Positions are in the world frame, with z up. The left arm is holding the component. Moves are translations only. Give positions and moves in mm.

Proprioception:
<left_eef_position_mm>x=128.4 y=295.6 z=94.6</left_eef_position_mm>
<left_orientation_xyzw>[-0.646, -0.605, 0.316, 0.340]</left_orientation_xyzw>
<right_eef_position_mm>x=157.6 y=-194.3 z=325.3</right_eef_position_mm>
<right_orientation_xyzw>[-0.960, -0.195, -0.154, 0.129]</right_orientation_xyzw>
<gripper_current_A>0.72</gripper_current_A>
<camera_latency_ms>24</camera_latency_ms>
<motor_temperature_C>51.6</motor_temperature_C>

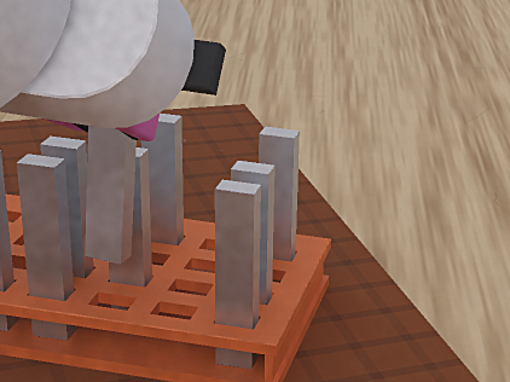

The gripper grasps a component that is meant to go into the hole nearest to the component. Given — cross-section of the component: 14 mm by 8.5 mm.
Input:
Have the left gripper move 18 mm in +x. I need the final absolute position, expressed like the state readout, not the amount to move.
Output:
x=146.4 y=295.6 z=94.6
